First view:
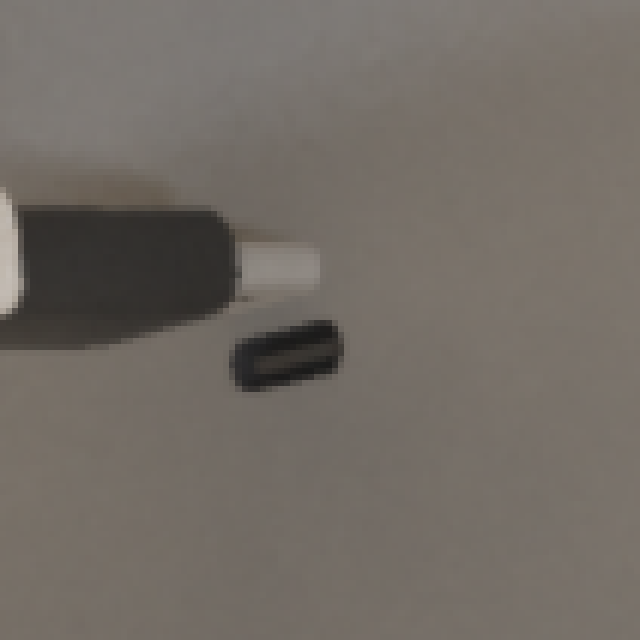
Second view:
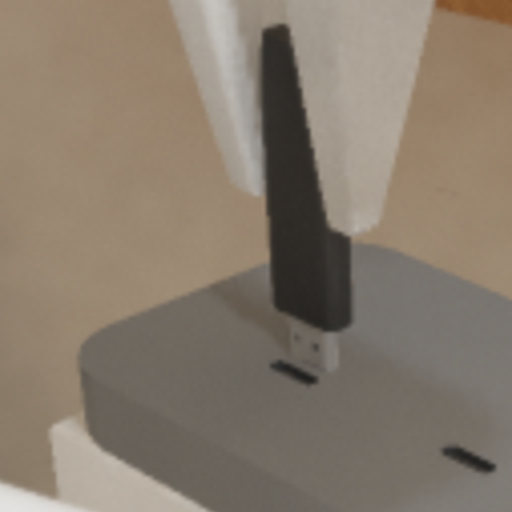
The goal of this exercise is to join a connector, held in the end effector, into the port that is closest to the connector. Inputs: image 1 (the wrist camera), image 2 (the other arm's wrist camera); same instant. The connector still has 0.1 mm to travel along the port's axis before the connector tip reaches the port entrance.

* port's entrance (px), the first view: (285, 357)
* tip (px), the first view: (269, 279)
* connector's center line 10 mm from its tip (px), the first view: (107, 280)
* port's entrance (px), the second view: (294, 372)
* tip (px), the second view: (314, 361)
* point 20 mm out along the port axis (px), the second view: (287, 234)
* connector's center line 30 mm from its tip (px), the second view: (305, 150)
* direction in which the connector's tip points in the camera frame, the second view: [-0.02, 0.79, 0.61]
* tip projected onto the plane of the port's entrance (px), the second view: (314, 362)
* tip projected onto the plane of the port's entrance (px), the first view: (272, 279)
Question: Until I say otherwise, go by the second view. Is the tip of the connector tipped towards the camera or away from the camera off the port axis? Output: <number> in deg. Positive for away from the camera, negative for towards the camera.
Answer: 0
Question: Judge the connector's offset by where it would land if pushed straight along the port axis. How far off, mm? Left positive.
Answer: -3 mm
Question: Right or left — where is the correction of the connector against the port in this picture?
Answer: Left
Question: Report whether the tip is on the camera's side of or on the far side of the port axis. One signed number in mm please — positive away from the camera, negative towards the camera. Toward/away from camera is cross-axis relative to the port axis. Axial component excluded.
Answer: 3
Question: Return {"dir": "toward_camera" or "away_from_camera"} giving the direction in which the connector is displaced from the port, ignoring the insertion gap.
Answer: {"dir": "away_from_camera"}
